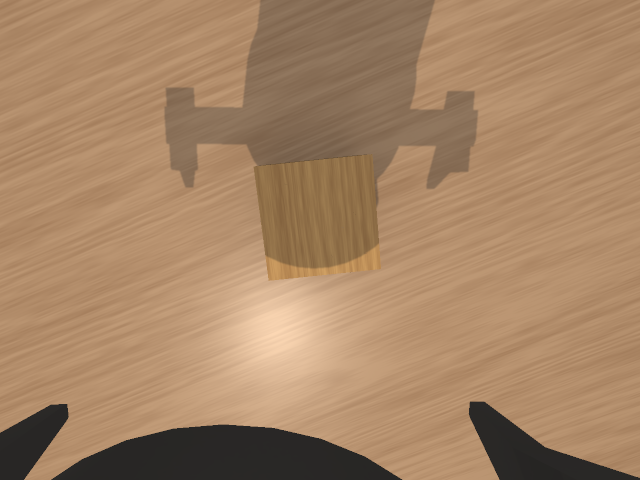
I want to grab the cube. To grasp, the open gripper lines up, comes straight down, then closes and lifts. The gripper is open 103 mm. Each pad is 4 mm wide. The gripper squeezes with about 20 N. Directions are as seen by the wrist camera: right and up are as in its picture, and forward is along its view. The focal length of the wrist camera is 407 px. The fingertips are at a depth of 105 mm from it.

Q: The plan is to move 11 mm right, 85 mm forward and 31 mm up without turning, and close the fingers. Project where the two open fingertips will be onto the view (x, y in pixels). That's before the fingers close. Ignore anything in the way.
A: (205, 265) and (425, 266)

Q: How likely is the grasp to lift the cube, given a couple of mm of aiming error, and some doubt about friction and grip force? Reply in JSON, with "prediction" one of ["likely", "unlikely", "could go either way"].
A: {"prediction": "likely"}

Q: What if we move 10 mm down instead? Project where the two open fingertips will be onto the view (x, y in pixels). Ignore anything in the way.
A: (68, 451) and (469, 447)

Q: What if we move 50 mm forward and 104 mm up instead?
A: (149, 78) and (421, 82)
